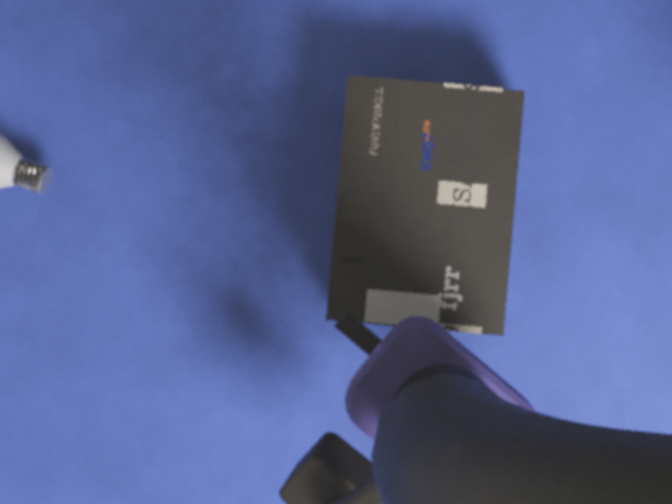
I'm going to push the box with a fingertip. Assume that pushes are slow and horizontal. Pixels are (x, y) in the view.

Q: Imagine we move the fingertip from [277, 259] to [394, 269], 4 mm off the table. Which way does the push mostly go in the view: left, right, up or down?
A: right

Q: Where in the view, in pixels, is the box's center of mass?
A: [425, 206]

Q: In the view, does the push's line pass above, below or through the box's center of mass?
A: Below it

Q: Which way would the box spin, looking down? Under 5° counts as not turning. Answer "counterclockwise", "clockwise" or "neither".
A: counterclockwise
